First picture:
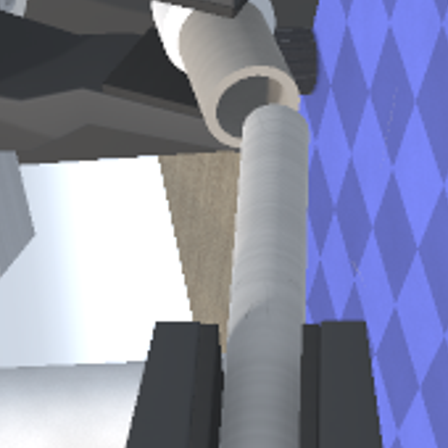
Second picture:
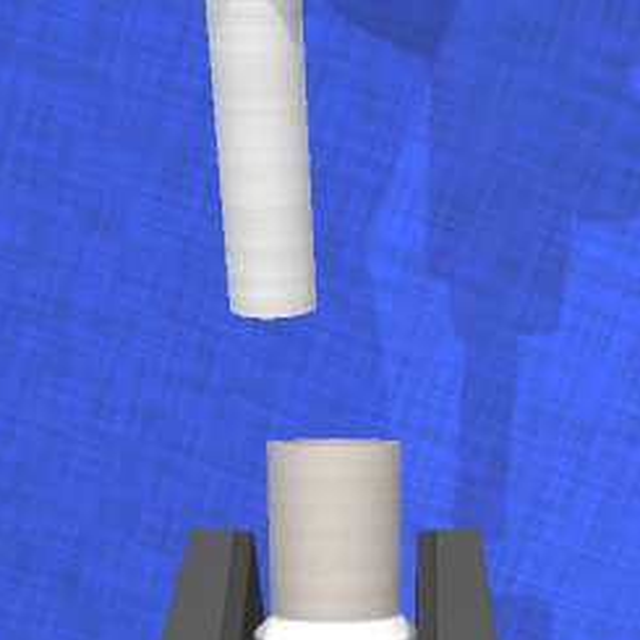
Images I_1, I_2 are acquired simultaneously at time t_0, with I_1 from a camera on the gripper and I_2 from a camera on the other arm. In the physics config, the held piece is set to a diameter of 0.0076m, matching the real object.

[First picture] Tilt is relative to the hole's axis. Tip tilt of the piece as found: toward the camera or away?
As found, the tip is tilted 6° away from the camera.

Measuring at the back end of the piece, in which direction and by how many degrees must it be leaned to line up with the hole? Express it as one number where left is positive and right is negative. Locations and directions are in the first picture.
-16°

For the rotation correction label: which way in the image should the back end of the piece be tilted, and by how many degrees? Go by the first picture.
Right, 16°

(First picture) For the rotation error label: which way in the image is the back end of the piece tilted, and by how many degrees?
Left, 16°

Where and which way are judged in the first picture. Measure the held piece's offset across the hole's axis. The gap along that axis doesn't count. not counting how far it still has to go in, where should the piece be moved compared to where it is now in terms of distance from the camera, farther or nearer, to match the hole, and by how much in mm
farther, 5 mm
